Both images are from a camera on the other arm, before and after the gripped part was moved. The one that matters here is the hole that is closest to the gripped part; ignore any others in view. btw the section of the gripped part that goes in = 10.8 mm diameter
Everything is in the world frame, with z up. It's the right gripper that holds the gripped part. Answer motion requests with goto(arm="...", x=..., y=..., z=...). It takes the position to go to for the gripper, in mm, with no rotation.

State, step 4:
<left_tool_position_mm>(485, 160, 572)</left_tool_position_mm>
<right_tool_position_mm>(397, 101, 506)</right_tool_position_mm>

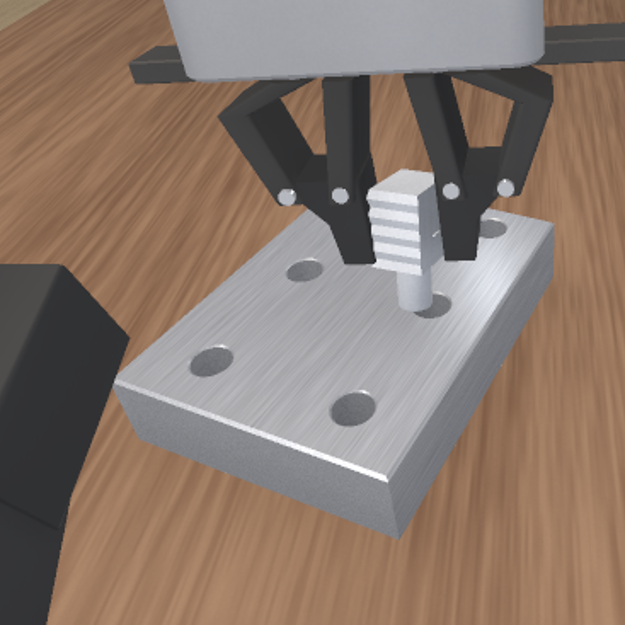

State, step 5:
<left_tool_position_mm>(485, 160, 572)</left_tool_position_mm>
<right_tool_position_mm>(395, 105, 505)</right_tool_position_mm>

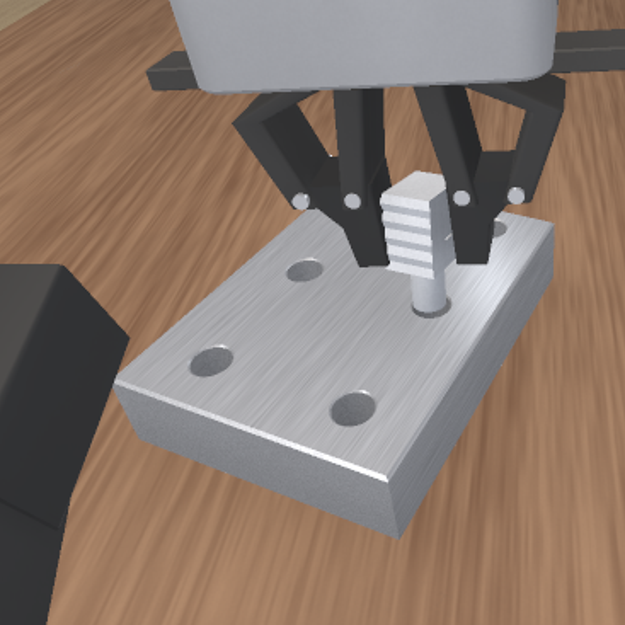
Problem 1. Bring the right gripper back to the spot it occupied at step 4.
goto(arm="right", x=397, y=101, z=506)

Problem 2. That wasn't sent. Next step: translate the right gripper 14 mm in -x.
goto(arm="right", x=381, y=105, z=505)
